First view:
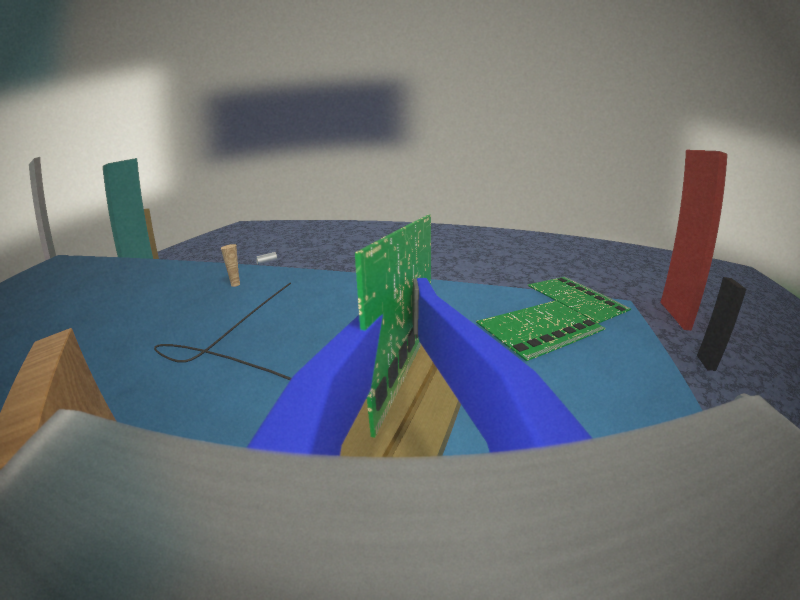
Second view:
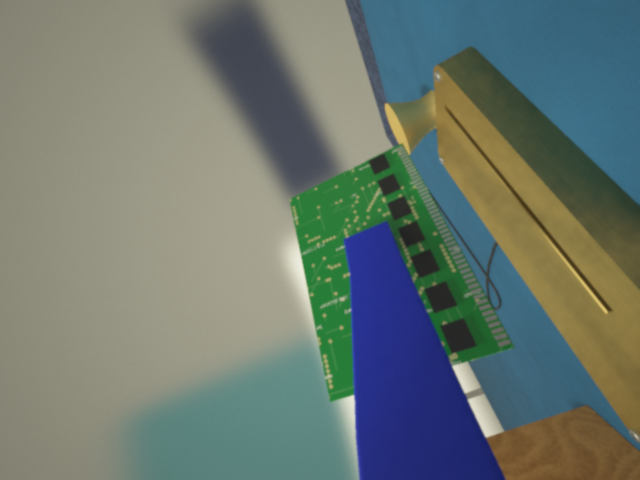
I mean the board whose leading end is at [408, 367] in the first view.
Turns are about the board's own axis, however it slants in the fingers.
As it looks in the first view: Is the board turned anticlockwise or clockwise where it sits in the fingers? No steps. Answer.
clockwise
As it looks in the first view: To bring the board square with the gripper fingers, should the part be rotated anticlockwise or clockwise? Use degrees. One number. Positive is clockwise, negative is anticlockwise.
-17
